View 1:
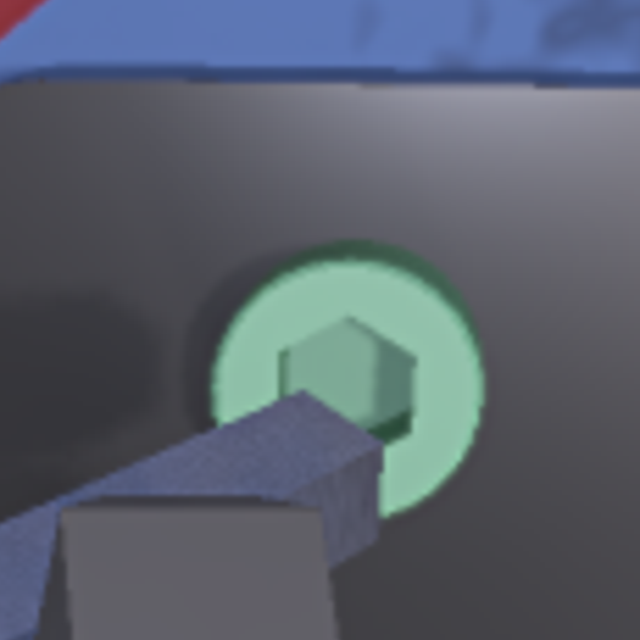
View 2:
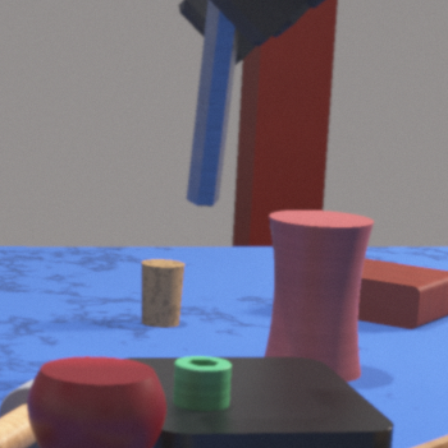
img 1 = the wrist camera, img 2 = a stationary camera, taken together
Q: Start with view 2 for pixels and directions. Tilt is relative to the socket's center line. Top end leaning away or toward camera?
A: toward

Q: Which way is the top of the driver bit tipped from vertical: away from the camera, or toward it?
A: toward

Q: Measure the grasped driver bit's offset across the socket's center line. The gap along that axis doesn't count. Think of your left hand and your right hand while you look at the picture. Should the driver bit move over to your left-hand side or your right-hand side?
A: It should move over to the right-hand side.

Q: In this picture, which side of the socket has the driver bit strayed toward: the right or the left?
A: It has strayed toward the left.

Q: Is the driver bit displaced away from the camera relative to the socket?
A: No

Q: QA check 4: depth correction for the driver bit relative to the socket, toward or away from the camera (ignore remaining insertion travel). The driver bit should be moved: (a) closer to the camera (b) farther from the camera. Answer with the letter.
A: b

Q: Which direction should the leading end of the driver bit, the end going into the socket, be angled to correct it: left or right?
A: right
